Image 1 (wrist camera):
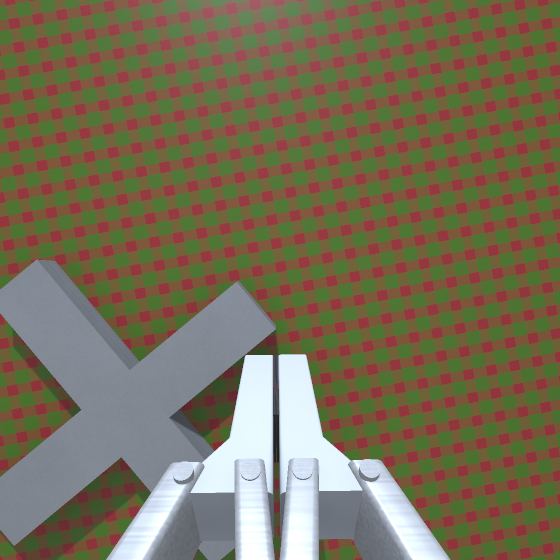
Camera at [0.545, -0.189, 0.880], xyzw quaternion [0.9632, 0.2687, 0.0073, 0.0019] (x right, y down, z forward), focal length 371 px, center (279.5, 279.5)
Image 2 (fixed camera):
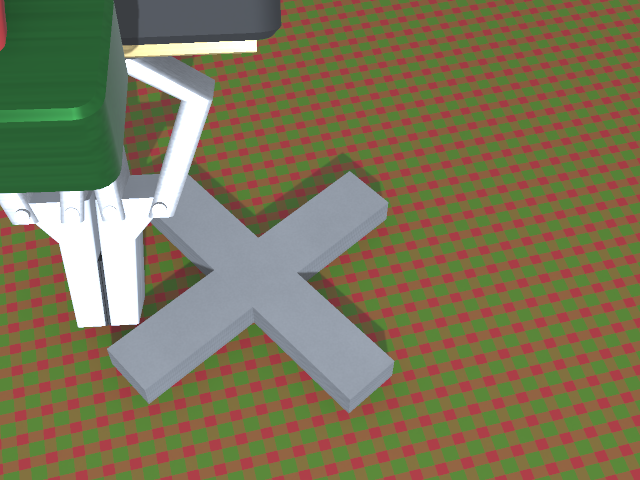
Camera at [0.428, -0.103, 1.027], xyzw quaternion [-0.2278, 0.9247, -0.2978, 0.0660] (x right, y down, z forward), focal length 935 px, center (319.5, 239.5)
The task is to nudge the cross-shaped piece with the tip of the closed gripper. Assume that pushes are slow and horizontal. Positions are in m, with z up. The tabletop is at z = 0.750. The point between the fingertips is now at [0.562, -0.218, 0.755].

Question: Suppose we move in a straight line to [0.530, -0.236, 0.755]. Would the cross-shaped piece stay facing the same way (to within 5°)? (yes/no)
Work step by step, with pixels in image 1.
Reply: The push goes from [275, 378] to [166, 373].
In image 1, it goes mostly left.
The center of mass is at [131, 408].
The push's line passes above the center of mass.
Pushing left, above the center of mass, turns it counterclockwise.
Answer: no
